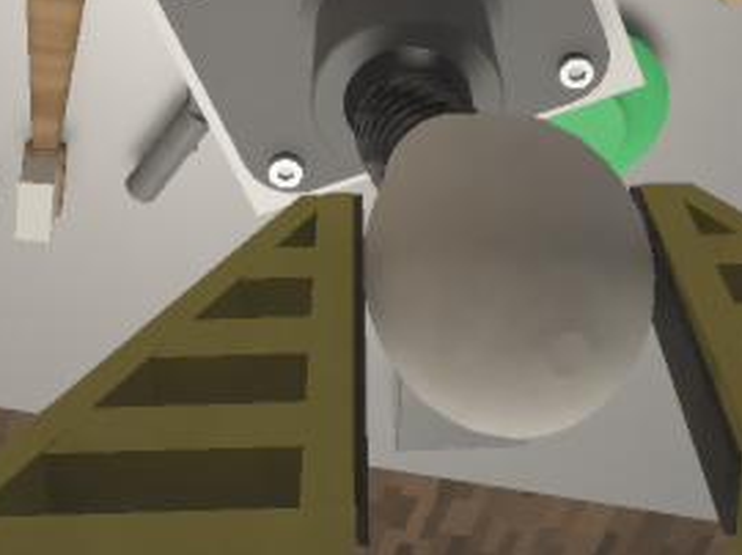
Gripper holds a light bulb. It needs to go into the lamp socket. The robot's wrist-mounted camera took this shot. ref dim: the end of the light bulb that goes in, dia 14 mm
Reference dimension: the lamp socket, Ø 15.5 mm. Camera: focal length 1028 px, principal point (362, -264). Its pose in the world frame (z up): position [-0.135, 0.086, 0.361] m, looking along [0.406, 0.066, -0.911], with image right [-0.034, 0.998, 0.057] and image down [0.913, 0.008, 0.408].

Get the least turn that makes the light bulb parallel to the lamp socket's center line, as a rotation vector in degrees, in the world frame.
[13, 14, 2]
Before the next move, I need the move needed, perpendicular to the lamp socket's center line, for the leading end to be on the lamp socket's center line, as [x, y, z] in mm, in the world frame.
[-0.2, 0.0, 0.0]
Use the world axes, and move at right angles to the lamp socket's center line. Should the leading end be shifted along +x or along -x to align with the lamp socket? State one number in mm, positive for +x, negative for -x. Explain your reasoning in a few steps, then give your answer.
Move right ≈ 0.0 mm, along [-0.11, 0.99, 0.04]
Move to the far side ≈ -0.2 mm, along [0.99, 0.11, 0.12]
x: 0.0 × -0.11 + -0.2 × 0.99 = -0.2 mm
=> -0.2
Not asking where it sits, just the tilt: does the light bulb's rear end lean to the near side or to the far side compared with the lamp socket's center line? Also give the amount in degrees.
Near side, 13°
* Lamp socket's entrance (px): (407, 103)
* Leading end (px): (409, 123)
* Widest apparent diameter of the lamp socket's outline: 129 px
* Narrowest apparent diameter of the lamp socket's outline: 109 px
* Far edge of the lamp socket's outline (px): (412, 157)
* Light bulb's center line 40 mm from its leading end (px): (554, 335)
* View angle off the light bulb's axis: 29°
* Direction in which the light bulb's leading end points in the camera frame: [-0.24, -0.05, 0.97]
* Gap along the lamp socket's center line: 3.4 mm
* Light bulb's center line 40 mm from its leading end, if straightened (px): (435, 454)
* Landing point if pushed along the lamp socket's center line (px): (407, 104)
